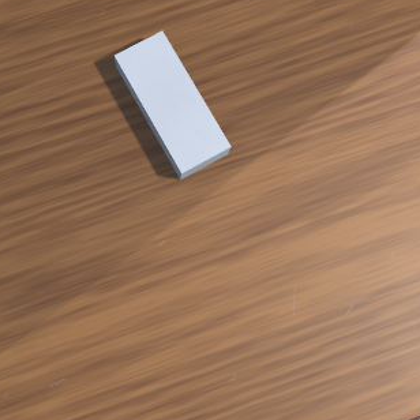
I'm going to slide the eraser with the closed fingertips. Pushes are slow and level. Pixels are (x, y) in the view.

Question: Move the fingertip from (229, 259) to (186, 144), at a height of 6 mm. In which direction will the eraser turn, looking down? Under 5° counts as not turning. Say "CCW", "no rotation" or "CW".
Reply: no rotation
